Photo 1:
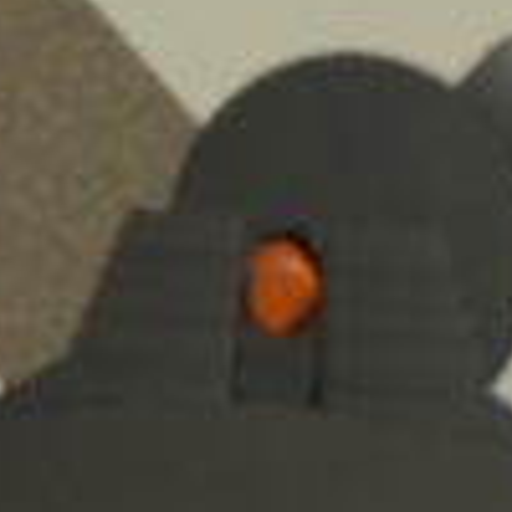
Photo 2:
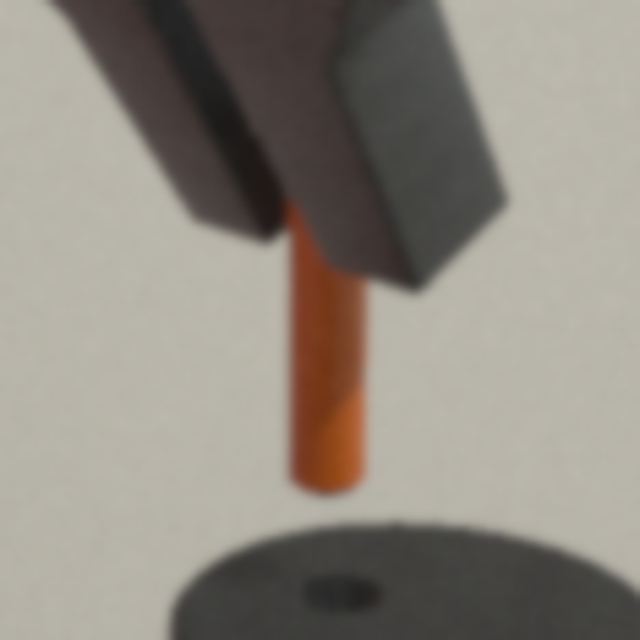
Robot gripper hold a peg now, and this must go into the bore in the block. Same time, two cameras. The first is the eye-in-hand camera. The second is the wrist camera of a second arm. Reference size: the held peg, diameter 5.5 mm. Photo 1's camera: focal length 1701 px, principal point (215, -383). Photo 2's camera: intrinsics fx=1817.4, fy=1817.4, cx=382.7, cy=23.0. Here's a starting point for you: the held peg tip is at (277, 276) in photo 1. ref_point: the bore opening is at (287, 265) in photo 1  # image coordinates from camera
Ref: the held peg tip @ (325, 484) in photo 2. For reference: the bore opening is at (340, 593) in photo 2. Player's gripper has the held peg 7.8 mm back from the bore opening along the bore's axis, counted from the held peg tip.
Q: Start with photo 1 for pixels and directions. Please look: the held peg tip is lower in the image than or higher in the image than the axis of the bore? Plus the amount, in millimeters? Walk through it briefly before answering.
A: Tip at (277, 276), bore at (287, 265)
Gap along the axis ≈ 7.8 mm
Pushed straight in, it lands at (277, 277)
Its miss has a component of 12.2 px down in the image
Scale that way ≈ 11.78 px/mm
Offset = 12.2 / 11.78 = 1.0 mm
Final answer: Lower, 1.0 mm
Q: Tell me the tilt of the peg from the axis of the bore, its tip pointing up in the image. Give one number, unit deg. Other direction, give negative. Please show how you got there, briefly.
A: Tip at (277, 276)
20 mm back along its center line: (279, 292)
If it were straight, that would be at (276, 274)
The difference has a component of 17.4 px down in the image
At about 14.22 px/mm, that's 17.4 / 14.22 = 1.2 mm
Its rear end leans asin(1.2 / 20) = 3° that way, so its tip points up in the image
Final answer: +3
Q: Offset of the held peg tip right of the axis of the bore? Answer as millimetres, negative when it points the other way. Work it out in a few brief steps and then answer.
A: Tip at (277, 276), bore at (287, 265)
Gap along the axis ≈ 7.8 mm
Pushed straight in, it lands at (277, 277)
Its miss has a component of 9.6 px left
Scale that way ≈ 11.0 px/mm
Offset = 9.6 / 11.0 = 0.9 mm
Final answer: -0.9
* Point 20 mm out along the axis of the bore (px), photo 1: (287, 261)
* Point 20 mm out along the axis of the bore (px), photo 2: (353, 311)
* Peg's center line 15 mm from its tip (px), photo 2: (328, 273)
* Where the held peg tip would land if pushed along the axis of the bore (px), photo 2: (320, 592)
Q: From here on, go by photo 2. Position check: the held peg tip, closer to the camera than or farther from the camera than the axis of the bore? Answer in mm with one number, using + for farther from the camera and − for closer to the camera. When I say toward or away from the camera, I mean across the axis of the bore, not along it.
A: -0.1
